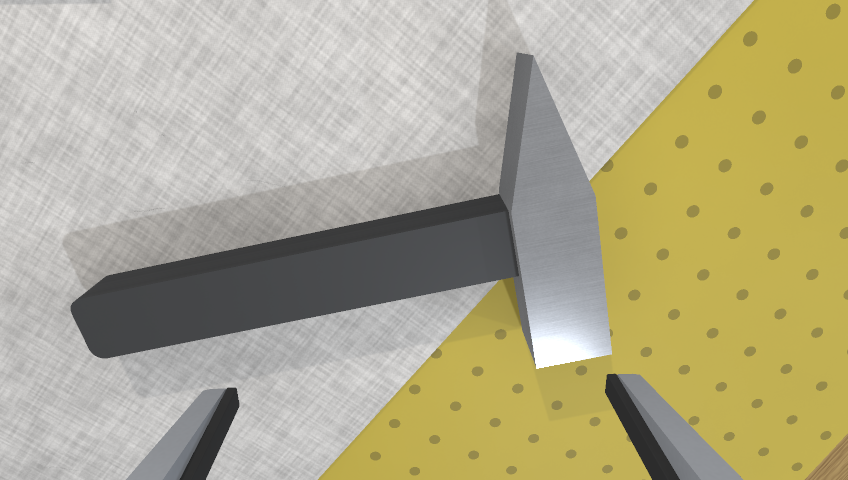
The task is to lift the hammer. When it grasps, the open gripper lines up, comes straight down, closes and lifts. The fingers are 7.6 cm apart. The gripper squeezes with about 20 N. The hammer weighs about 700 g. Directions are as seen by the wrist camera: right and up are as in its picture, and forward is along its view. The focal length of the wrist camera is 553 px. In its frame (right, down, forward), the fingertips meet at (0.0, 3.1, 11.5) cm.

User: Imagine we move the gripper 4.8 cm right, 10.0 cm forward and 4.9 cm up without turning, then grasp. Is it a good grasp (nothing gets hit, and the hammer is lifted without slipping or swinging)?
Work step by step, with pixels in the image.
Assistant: Open fingertips: (448, 197) and (644, 191)
Their height above the table: 1.0 cm
Way in: clear.
The fingers overlap it by 2.0 cm from their tips.
Width at the pads: 2.9 cm
Once gripped, the pads press on it about 10° from head-on.
Weight: about 700 g
Center of mass: (527, 242), 1.8 cm horizontally from the middle of where it's gripped
The pads can hold that.
Answer: Yes

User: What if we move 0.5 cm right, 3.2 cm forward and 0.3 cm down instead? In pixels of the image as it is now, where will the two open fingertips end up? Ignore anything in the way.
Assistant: (297, 373) and (583, 363)

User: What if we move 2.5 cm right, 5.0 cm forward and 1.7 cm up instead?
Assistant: (378, 290) and (633, 281)

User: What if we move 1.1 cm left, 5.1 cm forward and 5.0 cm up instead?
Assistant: (260, 180) and (514, 172)

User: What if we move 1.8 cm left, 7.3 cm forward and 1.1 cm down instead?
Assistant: (258, 366) and (482, 358)
